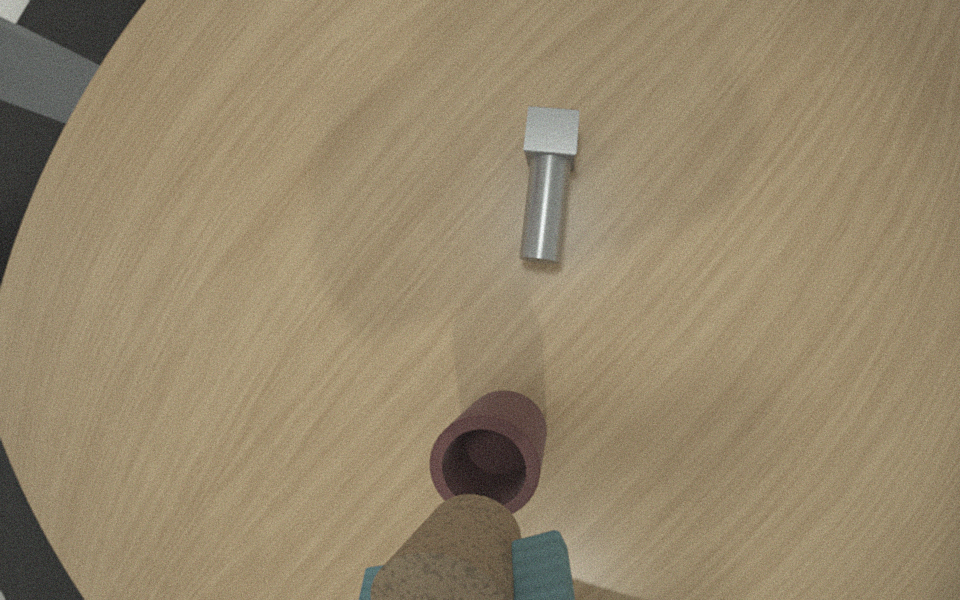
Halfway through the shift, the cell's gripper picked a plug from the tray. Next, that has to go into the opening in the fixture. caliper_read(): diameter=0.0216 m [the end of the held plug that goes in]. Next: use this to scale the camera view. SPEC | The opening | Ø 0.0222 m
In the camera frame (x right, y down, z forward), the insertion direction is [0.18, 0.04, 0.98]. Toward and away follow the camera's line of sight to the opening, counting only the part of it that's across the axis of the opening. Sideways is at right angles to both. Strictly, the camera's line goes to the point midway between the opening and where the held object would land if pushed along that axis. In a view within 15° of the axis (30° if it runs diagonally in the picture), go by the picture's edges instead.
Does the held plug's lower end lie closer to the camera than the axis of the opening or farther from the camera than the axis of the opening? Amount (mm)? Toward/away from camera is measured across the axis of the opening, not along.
5.1 mm farther
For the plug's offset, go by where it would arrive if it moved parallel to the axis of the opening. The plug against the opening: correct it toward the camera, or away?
toward the camera
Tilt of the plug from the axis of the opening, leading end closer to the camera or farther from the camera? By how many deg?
0°
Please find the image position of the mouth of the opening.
(483, 469)
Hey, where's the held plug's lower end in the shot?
(473, 536)
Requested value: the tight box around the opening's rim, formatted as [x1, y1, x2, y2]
[441, 429, 526, 508]
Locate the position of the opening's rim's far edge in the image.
(466, 503)
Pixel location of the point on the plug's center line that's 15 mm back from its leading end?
(457, 572)
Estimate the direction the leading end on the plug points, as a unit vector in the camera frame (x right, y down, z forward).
[0.18, 0.04, 0.98]
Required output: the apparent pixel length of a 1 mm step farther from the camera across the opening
3.5
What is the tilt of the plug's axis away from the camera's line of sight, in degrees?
30
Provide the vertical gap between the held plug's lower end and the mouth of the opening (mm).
25.2
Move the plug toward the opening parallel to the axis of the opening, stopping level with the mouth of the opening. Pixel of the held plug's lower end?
(492, 493)
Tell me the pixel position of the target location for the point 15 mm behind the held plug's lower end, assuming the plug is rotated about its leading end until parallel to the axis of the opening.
(457, 572)
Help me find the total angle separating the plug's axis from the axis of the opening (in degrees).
0
